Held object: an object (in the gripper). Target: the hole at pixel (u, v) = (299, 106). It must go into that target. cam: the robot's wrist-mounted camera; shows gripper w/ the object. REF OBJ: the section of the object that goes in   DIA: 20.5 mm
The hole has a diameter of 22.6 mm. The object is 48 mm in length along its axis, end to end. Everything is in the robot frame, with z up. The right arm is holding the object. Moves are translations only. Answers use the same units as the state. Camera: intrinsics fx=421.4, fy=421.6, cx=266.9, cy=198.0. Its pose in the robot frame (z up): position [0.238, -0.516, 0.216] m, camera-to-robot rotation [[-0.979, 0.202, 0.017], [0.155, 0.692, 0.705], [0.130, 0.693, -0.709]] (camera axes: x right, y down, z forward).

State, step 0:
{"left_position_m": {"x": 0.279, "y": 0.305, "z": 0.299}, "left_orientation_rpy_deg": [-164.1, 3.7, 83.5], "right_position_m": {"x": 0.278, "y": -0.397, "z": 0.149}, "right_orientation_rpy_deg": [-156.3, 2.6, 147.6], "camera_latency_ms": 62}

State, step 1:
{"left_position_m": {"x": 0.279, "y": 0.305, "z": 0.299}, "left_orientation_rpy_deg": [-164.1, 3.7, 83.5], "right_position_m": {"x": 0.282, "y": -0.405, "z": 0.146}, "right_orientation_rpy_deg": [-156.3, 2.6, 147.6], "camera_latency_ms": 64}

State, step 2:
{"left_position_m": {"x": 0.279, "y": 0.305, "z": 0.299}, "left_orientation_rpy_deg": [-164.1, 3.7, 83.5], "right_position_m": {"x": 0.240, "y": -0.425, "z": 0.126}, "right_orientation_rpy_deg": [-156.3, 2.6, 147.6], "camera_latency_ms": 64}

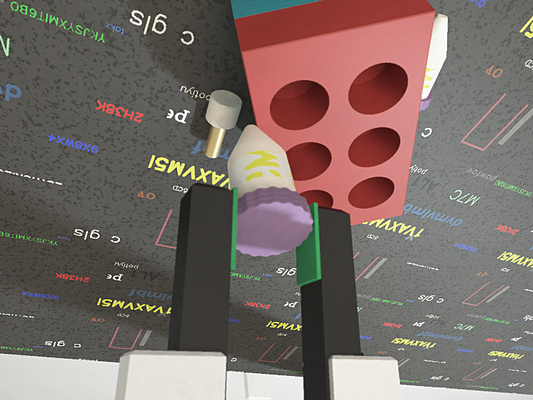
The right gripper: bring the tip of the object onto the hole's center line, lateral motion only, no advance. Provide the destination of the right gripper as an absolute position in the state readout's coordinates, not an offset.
{"x": 0.221, "y": -0.428, "z": 0.126}
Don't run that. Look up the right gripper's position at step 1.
{"x": 0.282, "y": -0.405, "z": 0.146}
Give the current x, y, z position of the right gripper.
{"x": 0.240, "y": -0.425, "z": 0.126}
